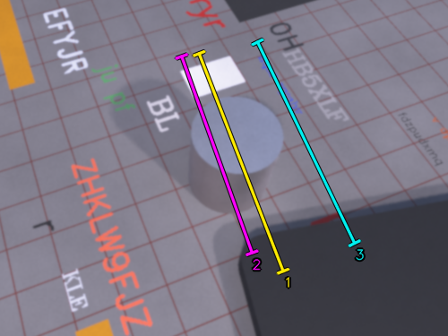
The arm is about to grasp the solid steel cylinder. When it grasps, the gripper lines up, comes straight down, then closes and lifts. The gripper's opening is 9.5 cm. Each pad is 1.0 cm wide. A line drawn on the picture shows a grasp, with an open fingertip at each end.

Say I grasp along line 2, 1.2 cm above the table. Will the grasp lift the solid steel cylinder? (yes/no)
yes
